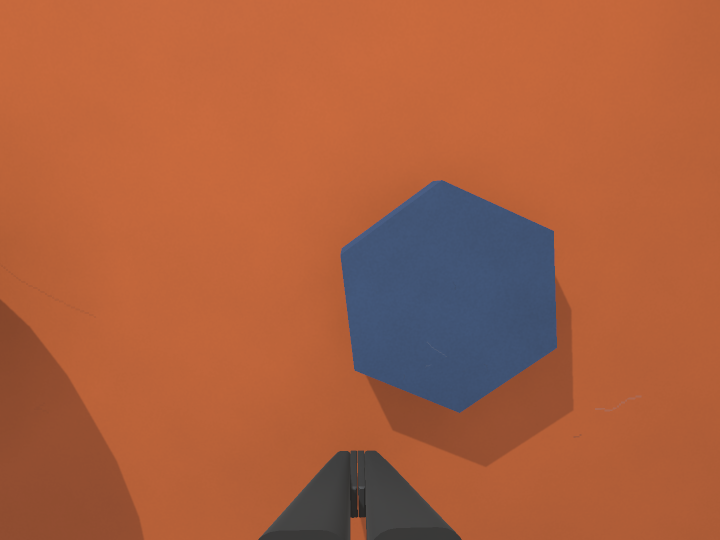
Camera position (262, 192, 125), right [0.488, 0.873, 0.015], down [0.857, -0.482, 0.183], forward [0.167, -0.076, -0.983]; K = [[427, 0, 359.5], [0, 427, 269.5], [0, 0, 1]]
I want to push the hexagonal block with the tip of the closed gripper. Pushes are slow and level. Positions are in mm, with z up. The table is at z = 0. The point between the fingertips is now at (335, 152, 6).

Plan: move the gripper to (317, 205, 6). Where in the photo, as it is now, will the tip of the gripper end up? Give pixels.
(485, 336)

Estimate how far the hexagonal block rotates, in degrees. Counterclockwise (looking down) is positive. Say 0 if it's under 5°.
34
